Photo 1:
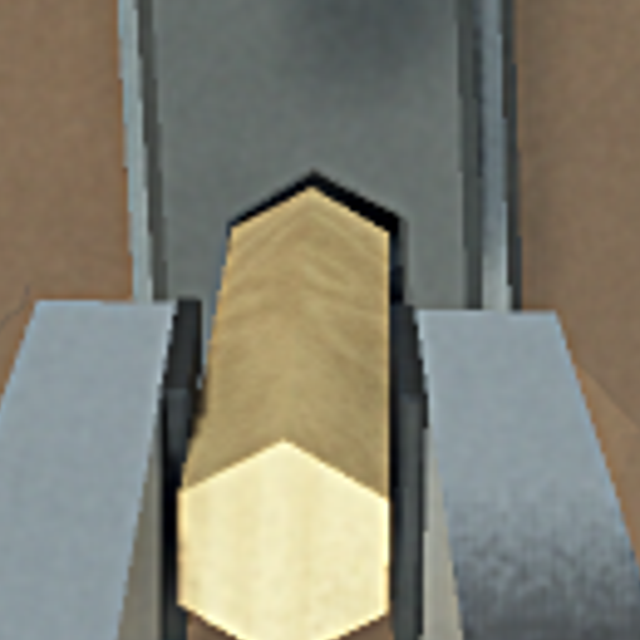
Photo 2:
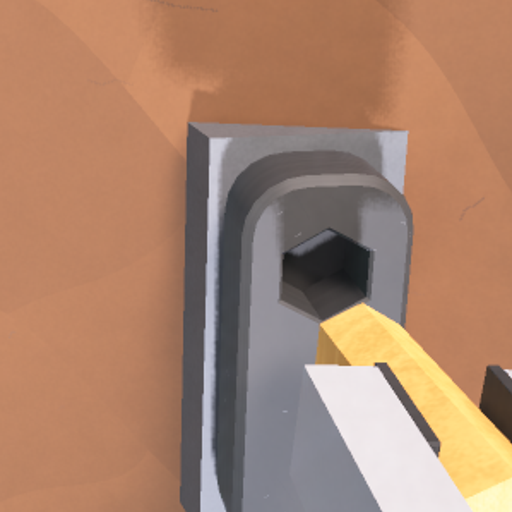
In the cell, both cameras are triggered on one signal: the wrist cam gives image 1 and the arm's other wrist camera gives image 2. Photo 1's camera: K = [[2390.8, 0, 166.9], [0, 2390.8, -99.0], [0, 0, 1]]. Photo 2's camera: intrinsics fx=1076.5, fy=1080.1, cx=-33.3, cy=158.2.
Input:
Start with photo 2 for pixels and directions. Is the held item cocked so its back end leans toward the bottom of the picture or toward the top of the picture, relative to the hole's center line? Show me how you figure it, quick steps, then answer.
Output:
Tip at (357, 345)
30 mm back along its center line: (443, 451)
If it were straight, that would be at (437, 458)
The difference has a component of 6.6 px toward the top of the picture
At about 7.09 px/mm, that's 6.6 / 7.09 = 0.9 mm
Its back end leans asin(0.9 / 30) = 2° that way, so its tip points toward the bottom of the picture
Answer: up
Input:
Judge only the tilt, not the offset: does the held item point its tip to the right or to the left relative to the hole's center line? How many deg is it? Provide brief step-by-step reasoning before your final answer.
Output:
Tip at (357, 345)
30 mm back along its center line: (443, 451)
If it were straight, that would be at (437, 458)
The difference has a component of 4.7 px to the right
At about 8.05 px/mm, that's 4.7 / 8.05 = 0.6 mm
Its back end leans asin(0.6 / 30) = 1° that way, so its tip points to the left
Answer: left, 1°
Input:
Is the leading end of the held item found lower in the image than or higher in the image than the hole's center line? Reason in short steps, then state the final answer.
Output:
Tip at (357, 345), hole at (326, 277)
Gap along the axis ≈ 15.2 mm
Pushed straight in, it lands at (326, 302)
Its miss has a component of 25.4 px toward the bottom of the picture
Scale that way ≈ 5.63 px/mm
Offset = 25.4 / 5.63 = 4.5 mm
Answer: lower
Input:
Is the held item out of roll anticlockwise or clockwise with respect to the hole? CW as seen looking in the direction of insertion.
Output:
clockwise
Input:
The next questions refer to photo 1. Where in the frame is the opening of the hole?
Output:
(318, 267)
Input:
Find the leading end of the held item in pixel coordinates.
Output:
(310, 274)
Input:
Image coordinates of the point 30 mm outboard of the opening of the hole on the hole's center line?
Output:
(313, 401)
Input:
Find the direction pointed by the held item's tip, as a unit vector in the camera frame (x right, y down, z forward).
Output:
[0.09, -0.20, 0.98]
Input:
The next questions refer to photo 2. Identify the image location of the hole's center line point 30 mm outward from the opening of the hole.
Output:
(393, 366)
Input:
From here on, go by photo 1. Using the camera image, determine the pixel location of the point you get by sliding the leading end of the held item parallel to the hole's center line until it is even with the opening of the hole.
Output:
(312, 215)
